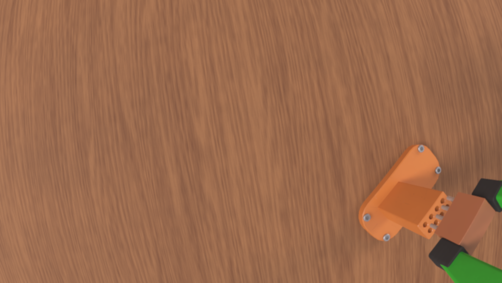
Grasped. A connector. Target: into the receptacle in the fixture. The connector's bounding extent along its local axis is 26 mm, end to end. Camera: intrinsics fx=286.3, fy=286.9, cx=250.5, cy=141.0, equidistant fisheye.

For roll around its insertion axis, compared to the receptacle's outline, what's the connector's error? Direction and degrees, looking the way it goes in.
Counterclockwise 7.3°

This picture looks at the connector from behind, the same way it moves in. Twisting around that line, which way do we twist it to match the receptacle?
Clockwise.

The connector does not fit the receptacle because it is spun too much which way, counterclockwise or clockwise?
counterclockwise

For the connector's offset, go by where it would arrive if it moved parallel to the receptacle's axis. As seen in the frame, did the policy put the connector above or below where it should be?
Above

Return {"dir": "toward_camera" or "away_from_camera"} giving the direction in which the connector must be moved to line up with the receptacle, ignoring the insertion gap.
{"dir": "away_from_camera"}

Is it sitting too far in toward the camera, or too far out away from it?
Too far in toward the camera

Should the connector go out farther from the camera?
Yes

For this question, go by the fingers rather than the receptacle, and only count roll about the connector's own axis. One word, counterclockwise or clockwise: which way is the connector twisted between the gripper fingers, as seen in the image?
counterclockwise
